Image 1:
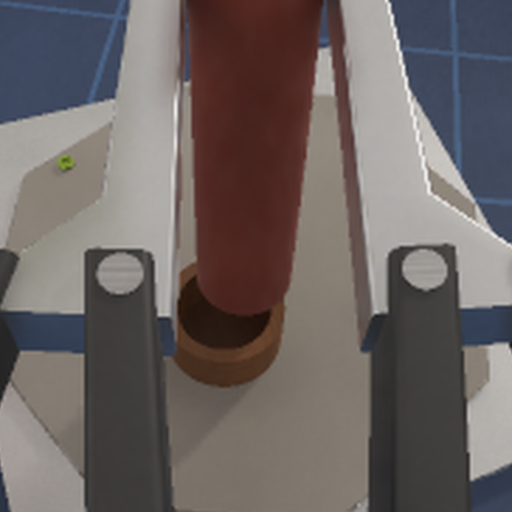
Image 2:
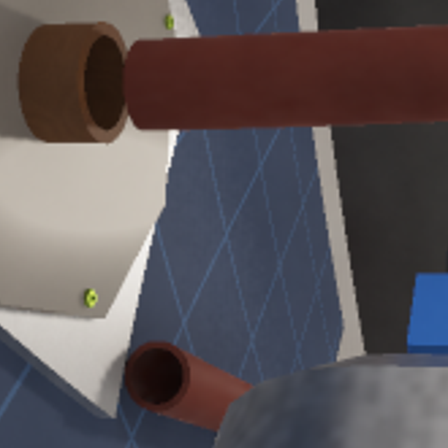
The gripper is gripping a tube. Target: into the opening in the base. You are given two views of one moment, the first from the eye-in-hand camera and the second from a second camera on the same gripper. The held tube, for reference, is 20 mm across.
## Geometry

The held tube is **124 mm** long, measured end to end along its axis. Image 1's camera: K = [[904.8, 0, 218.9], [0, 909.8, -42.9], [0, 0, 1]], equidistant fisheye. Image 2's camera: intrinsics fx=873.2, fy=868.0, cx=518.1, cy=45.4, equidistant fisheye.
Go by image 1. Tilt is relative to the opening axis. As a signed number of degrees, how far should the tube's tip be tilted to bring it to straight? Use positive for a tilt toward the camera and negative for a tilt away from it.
-2.1°
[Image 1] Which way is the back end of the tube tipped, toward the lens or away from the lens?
Away from the lens
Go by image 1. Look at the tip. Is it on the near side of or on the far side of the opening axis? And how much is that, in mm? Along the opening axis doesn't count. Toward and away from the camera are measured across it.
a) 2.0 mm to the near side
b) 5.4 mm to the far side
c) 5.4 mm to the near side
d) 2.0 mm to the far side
b
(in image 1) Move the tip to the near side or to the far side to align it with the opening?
near side
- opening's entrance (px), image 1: [224, 307]
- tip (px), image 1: [244, 274]
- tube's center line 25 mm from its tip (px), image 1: [247, 208]
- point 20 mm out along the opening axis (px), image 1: [224, 262]
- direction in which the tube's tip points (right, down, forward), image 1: [0.00, 0.77, 0.64]
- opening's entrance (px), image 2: [106, 82]
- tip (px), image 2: [141, 85]
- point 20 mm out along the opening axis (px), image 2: [191, 81]
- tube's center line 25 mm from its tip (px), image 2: [249, 81]
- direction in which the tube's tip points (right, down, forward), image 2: [-1.00, 0.04, -0.03]
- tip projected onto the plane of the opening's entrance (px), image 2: [119, 85]
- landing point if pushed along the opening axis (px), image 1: [243, 285]
